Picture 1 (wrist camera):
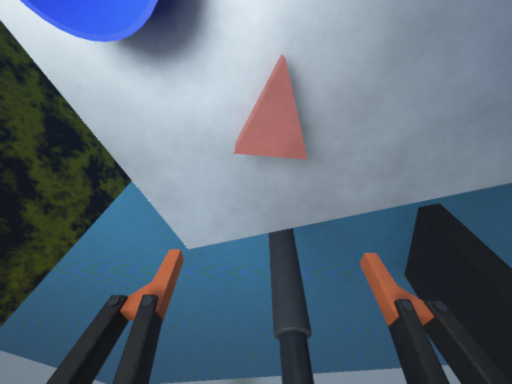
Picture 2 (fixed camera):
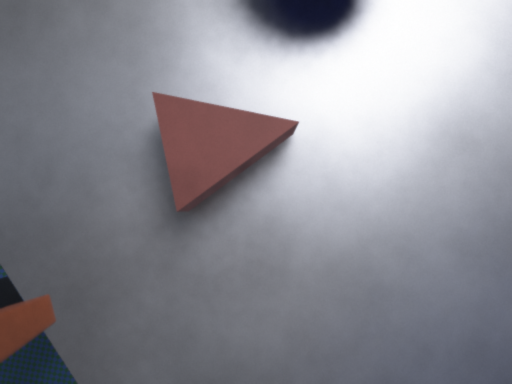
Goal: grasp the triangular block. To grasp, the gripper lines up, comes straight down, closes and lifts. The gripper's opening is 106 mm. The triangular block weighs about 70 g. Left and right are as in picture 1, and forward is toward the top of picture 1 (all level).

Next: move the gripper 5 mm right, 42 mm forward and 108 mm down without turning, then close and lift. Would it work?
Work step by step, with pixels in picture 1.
Open fingertips: [214, 123] and [333, 125]
Their height above the table: 18 mm
Way in: clear.
The fingers overlap it by 11 mm from their tips.
Width at the pads: 50 mm
Once gripped, the pads press on it about 25° from head-on.
Weight: about 70 g
Center of mass: [273, 123], 1 mm horizontally from the middle of where it's gripped
The pads can hold that.
Answer: Yes

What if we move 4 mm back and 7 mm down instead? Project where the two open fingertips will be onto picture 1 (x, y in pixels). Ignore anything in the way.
[187, 248] and [355, 251]

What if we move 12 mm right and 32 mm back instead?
[210, 283] and [365, 286]

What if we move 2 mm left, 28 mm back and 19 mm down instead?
[195, 256] and [337, 258]
